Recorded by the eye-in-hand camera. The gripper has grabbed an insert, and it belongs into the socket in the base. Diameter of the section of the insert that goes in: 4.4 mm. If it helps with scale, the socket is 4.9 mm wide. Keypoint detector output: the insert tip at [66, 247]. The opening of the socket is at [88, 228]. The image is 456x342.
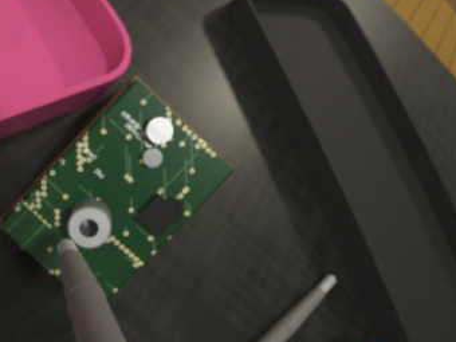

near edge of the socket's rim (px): [91, 219]
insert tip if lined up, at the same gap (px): [87, 236]
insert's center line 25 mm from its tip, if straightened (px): [55, 281]
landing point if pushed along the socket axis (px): [69, 239]
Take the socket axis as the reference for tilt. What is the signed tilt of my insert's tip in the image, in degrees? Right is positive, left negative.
-10°
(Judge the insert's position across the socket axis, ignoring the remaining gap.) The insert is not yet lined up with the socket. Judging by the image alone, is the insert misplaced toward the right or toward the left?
Toward the left
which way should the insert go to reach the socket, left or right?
right
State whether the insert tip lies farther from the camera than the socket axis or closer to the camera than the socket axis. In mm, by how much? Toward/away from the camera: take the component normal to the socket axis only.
4.0 mm farther
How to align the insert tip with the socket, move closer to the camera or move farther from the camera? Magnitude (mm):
4.0 mm closer
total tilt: 10°
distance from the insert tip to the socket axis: 5.8 mm
